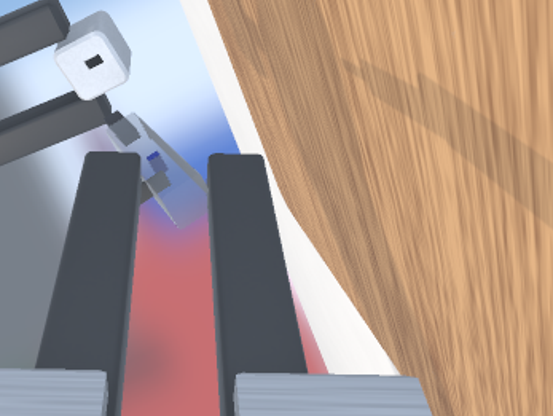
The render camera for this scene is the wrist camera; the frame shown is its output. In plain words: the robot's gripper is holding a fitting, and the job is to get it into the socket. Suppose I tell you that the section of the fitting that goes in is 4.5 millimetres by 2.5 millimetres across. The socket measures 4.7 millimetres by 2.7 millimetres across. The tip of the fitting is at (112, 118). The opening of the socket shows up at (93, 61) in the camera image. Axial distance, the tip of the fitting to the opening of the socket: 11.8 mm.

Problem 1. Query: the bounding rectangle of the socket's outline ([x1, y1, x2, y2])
[83, 54, 103, 69]
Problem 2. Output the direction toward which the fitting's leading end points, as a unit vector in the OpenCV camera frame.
[-0.35, -0.33, 0.88]
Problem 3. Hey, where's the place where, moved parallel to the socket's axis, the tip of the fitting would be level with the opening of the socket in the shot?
(115, 96)
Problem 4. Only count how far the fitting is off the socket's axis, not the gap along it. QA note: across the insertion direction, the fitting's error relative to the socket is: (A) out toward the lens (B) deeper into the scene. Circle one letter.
B
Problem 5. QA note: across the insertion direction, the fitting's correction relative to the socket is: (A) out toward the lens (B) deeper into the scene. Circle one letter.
A
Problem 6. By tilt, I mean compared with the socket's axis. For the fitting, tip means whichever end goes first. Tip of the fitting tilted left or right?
Left
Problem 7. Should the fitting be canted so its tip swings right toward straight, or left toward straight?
Right
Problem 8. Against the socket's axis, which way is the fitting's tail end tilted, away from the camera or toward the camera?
toward
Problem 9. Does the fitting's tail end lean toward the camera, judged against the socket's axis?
yes
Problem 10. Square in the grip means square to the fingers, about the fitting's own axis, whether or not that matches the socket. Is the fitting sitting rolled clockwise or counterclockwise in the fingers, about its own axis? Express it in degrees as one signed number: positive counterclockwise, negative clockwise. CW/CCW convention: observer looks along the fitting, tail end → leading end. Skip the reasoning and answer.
27.8
